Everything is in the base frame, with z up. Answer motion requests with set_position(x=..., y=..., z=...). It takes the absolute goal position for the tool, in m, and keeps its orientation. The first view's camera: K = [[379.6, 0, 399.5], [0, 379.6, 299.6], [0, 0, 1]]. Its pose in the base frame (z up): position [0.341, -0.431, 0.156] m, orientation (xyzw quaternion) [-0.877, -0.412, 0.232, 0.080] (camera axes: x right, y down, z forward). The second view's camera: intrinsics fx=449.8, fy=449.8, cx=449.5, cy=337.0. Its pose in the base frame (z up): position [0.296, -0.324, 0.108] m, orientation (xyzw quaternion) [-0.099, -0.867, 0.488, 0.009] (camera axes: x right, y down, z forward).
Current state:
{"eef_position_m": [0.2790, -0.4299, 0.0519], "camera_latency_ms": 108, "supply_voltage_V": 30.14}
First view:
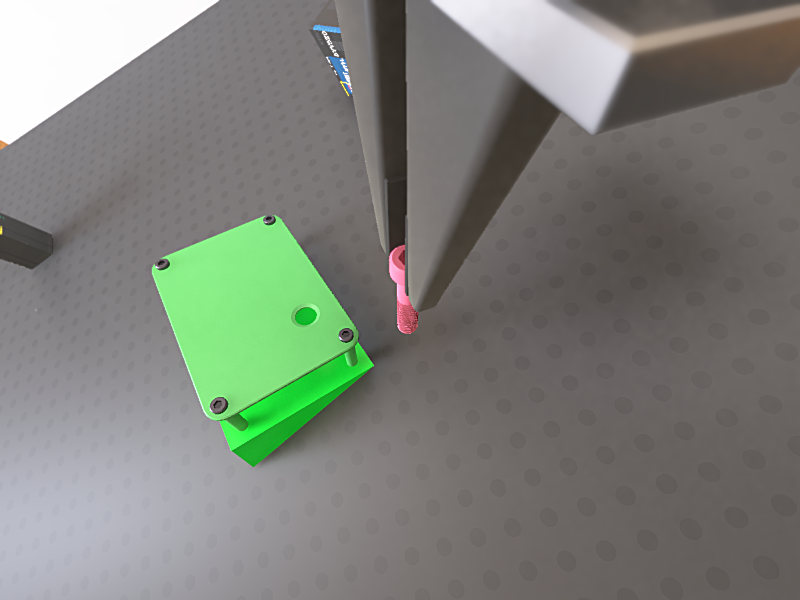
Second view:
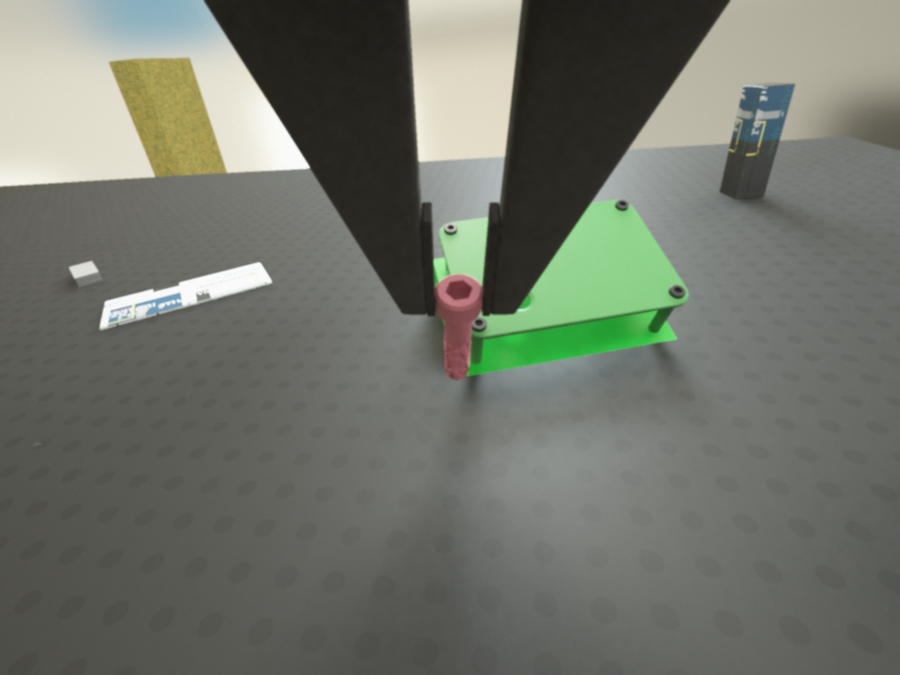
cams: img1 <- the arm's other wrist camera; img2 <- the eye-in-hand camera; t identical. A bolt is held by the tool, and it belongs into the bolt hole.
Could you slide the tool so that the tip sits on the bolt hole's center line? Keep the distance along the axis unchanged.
set_position(x=0.2479, y=-0.4575, z=0.0643)
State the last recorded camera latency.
108 ms
